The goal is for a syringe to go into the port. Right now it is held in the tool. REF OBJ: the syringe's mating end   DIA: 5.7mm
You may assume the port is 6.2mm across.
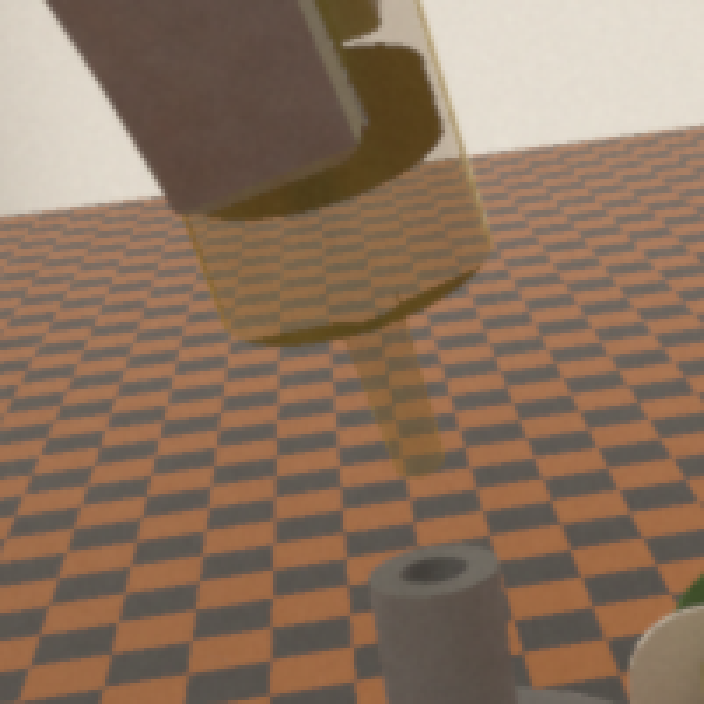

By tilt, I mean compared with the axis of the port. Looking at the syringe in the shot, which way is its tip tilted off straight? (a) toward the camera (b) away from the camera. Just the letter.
b
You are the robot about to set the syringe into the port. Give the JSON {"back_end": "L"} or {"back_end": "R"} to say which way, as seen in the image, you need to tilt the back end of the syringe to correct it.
{"back_end": "R"}
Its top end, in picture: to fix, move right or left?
right
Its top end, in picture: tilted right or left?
left
